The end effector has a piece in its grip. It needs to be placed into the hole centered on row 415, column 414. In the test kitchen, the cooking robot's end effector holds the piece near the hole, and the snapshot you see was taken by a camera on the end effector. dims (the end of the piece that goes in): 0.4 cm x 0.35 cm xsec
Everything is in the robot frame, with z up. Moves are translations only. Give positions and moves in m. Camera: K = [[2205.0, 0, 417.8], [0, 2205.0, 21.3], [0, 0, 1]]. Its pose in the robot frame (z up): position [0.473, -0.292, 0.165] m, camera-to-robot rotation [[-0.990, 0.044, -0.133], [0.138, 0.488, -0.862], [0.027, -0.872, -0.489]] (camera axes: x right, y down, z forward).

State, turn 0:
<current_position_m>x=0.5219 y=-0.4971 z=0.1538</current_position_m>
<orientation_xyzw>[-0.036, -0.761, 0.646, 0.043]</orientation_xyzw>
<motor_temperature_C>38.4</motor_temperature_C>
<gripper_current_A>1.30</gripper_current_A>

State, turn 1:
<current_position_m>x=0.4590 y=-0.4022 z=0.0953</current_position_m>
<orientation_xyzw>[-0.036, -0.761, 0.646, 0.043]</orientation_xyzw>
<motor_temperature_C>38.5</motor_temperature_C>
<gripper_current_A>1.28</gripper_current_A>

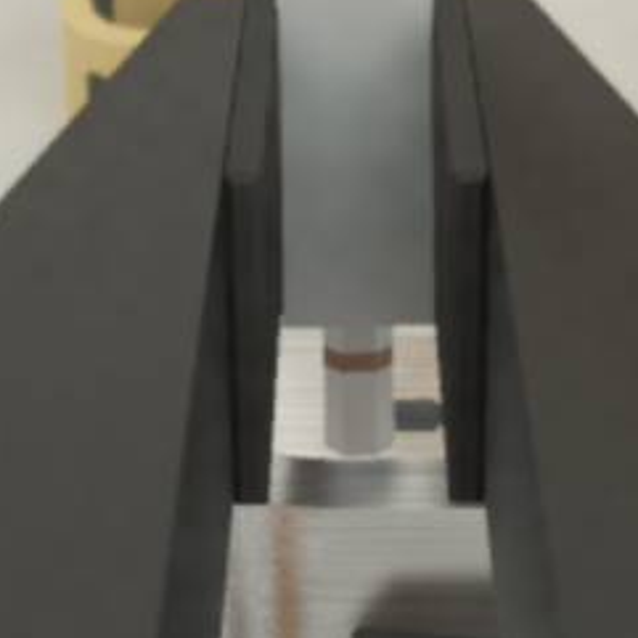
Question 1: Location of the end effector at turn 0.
x=0.5219 y=-0.4971 z=0.1538
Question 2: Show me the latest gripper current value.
1.28 A
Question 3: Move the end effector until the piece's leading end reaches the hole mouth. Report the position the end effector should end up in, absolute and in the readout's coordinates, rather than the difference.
x=0.4546 y=-0.4099 z=0.0909
